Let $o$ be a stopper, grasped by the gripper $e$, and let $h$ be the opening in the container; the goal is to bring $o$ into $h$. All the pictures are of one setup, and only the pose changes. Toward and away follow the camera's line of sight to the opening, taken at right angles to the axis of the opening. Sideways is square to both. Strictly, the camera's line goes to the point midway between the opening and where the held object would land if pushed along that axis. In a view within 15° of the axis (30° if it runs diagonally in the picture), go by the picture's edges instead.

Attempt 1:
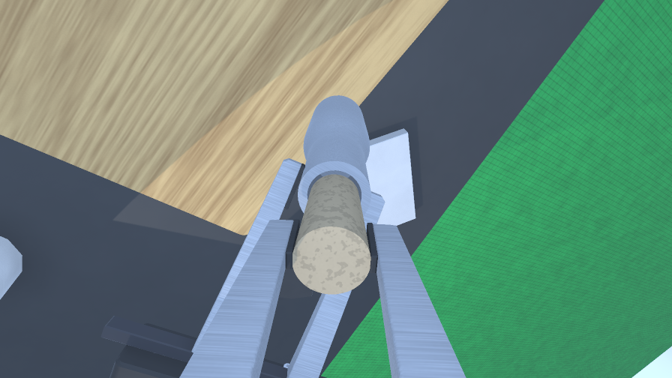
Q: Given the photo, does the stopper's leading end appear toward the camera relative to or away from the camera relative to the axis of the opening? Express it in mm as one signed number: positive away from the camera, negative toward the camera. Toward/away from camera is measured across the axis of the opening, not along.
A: 0
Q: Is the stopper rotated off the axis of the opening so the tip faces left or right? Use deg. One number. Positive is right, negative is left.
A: 0
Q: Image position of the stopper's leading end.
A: (334, 197)
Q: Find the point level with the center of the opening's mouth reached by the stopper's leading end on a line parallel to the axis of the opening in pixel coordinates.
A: (334, 196)
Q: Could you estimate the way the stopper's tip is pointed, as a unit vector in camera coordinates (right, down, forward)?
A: [0.01, -0.37, 0.93]

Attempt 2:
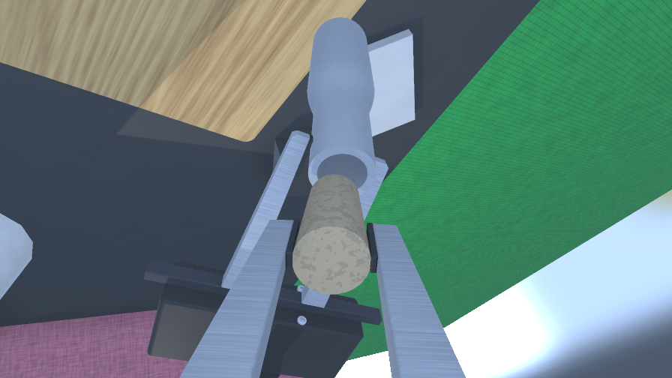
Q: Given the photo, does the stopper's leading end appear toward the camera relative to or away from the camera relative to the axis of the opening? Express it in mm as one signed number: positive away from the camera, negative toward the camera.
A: -1
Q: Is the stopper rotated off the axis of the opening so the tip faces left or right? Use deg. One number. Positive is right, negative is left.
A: 1
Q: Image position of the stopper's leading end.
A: (334, 197)
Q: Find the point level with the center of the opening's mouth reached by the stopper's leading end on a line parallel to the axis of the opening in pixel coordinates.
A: (334, 172)
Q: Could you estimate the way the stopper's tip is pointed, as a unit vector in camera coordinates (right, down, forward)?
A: [0.01, -0.37, 0.93]

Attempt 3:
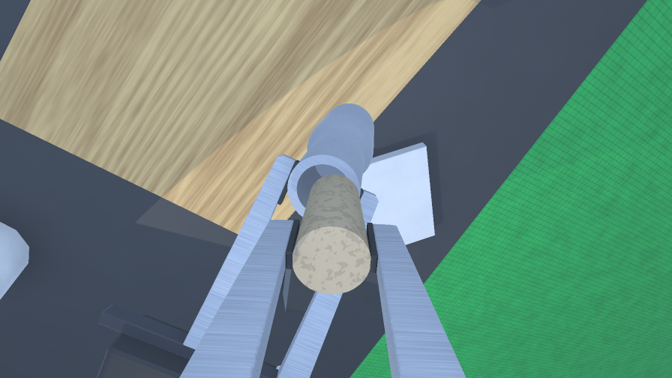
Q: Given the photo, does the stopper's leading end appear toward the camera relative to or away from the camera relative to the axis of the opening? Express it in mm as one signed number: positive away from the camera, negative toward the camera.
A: 1
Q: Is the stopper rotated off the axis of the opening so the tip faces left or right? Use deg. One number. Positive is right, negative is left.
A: -6
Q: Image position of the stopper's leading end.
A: (334, 197)
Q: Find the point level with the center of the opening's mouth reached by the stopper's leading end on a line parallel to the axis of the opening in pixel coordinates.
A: (334, 196)
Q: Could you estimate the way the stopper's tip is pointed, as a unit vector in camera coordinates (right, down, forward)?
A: [0.01, -0.37, 0.93]

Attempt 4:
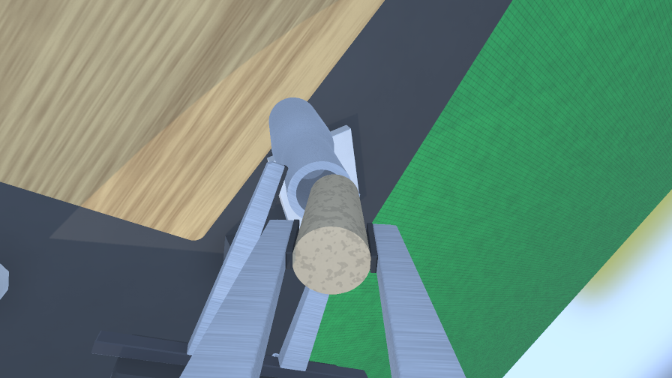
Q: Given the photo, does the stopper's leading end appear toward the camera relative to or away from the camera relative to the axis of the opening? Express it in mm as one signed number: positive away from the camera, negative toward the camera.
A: -4
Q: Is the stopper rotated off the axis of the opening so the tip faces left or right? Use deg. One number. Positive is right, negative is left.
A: 10
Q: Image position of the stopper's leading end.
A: (334, 197)
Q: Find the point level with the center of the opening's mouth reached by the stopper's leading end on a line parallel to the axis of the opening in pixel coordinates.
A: (326, 181)
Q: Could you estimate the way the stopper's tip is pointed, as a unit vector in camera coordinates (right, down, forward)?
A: [0.01, -0.37, 0.93]

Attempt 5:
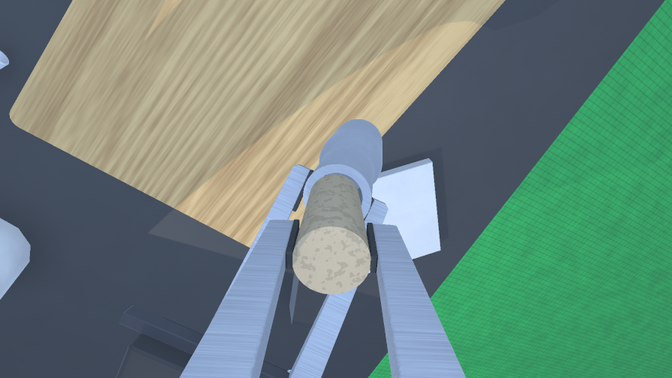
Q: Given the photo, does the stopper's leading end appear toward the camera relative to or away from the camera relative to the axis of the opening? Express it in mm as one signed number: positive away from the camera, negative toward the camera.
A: -3
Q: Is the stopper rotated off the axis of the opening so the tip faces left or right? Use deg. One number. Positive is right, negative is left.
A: -8
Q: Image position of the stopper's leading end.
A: (334, 197)
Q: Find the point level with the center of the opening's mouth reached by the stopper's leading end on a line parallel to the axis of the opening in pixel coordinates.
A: (337, 190)
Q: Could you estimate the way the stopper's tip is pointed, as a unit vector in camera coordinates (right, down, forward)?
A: [0.01, -0.37, 0.93]

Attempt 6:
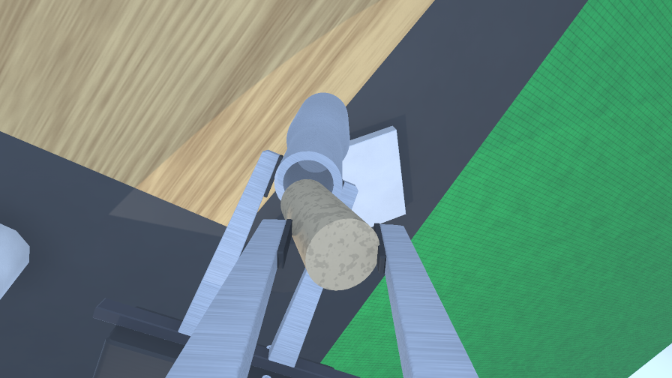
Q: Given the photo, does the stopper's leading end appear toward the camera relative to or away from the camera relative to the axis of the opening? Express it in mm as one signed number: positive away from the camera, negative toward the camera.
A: 2
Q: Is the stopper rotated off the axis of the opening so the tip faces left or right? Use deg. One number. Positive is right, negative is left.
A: -17
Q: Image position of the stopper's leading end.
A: (305, 203)
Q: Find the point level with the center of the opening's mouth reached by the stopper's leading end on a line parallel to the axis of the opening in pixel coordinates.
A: (308, 188)
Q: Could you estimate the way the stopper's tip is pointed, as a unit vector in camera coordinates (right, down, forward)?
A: [-0.31, -0.29, 0.91]

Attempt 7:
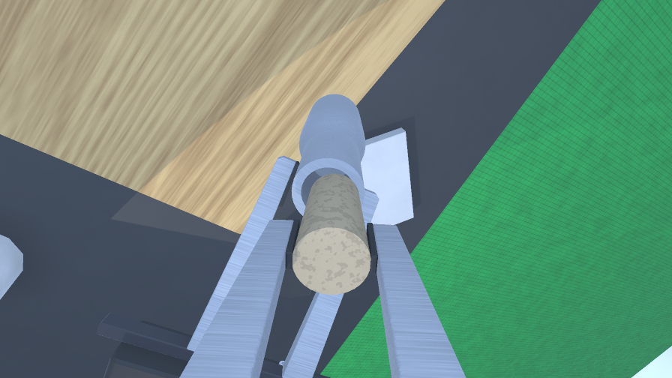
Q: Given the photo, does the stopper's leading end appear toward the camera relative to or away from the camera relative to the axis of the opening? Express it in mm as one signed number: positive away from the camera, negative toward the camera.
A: 0
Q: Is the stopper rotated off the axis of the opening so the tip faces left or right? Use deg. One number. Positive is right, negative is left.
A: 0
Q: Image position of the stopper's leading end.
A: (334, 196)
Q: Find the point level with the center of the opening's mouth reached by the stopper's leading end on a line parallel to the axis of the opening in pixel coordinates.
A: (334, 194)
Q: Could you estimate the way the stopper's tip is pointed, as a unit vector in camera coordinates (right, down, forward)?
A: [0.01, -0.38, 0.92]

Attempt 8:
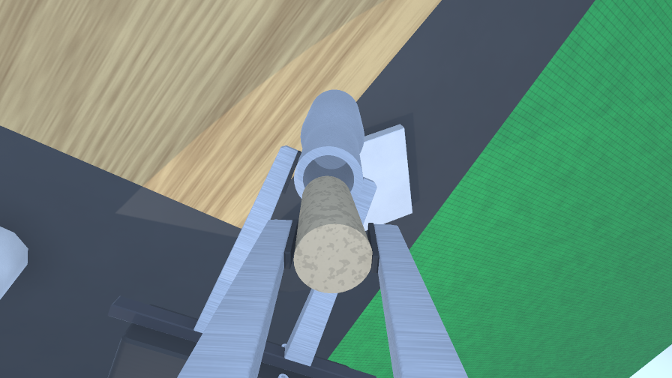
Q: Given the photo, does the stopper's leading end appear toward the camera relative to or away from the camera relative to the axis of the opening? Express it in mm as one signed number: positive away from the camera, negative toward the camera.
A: 3
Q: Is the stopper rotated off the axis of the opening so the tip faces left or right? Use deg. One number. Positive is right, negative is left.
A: -4
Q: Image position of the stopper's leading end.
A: (326, 199)
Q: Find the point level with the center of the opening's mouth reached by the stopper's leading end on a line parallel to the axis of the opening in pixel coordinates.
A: (327, 187)
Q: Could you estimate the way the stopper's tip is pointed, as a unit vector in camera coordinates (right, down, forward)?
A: [-0.07, -0.34, 0.94]
